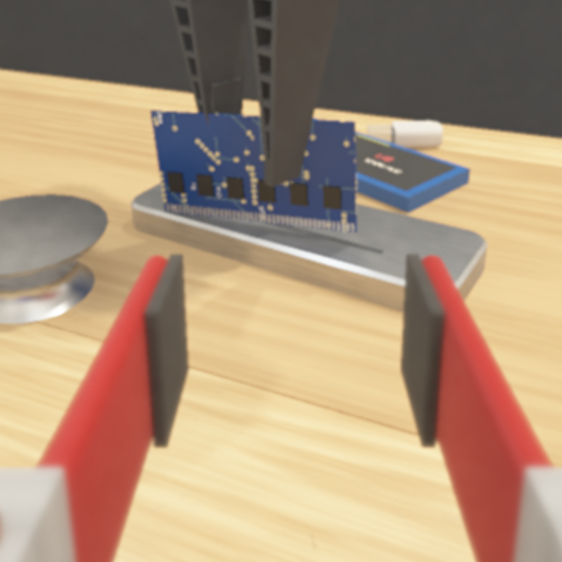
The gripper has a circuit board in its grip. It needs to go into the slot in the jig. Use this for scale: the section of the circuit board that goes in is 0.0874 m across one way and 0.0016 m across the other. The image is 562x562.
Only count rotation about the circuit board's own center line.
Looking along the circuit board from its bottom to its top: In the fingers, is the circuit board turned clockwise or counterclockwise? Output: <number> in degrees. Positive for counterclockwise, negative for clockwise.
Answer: -26

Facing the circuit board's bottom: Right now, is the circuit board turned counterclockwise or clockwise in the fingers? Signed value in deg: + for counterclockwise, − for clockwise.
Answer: -26
